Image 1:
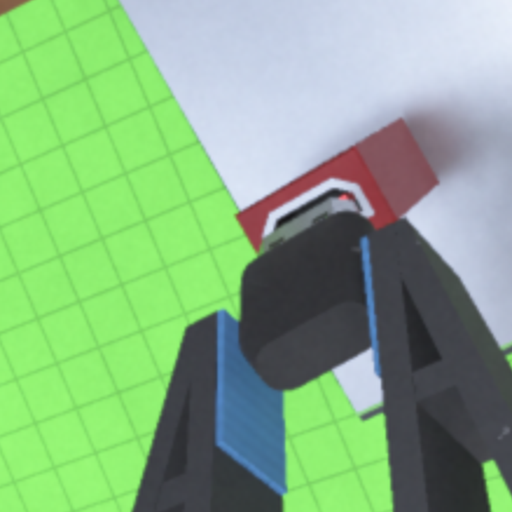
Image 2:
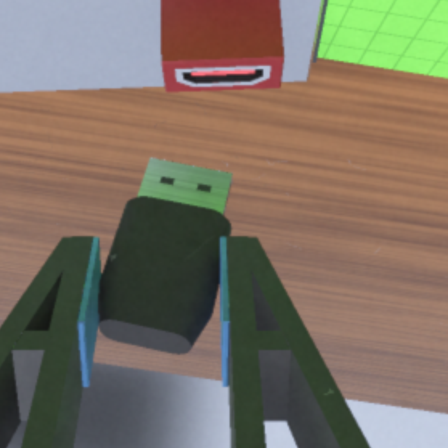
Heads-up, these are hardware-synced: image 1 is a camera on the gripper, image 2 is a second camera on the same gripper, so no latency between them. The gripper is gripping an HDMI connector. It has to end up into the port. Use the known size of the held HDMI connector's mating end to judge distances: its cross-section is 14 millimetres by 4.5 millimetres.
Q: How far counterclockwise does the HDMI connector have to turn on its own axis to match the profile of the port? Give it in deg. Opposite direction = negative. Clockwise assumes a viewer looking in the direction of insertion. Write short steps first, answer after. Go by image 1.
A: Across its leading end, its midline runs from [259, 258] to [355, 203]
Matched to the port, that would run from [260, 259] to [354, 201]
So it's rolled about 2° clockwise
Final answer: 2
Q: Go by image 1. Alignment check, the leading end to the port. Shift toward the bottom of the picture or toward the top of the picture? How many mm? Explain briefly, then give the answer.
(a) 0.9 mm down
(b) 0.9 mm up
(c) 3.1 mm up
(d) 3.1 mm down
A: Leading end at [306, 230], port at [312, 218]
Gap along the axis ≈ 18.0 mm
Pushed straight in, it lands at [349, 199]
Its miss has a component of 21.9 px toward the top of the picture
Scale that way ≈ 7.02 px/mm
Offset = 21.9 / 7.02 = 3.1 mm
Final answer: d
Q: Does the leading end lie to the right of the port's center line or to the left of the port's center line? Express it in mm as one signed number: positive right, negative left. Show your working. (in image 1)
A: Leading end at [306, 230], port at [312, 218]
Gap along the axis ≈ 18.0 mm
Pushed straight in, it lands at [349, 199]
Its miss has a component of 36.0 px right
Scale that way ≈ 6.89 px/mm
Offset = 36.0 / 6.89 = 5.2 mm
Final answer: 5.2
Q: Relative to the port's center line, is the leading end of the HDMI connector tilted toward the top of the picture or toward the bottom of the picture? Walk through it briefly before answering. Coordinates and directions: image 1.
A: Leading end at [306, 230]
30 mm back along its center line: [317, 345]
If it were straight, that would be at [211, 301]
The difference has a component of 38.5 px toward the bottom of the picture
At about 9.32 px/mm, that's 38.5 / 9.32 = 4.1 mm
Its back end leans asin(4.1 / 30) = 8° that way, so its leading end points toward the top of the picture
Final answer: Up
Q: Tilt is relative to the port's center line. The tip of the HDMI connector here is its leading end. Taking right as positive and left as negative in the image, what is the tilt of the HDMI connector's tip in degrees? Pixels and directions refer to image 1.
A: -21°
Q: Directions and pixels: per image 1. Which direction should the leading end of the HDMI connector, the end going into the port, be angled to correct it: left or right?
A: right
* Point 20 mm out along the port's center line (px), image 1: [261, 255]
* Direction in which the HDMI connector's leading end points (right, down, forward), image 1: [0.01, -0.36, 0.93]
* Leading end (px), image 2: [191, 172]
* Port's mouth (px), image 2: [223, 76]
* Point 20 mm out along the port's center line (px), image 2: [227, 183]
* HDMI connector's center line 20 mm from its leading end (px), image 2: [162, 274]
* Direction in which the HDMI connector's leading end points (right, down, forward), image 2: [0.21, -0.67, 0.71]
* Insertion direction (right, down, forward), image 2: [-0.03, -0.88, 0.48]
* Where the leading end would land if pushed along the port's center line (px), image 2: [188, 77]
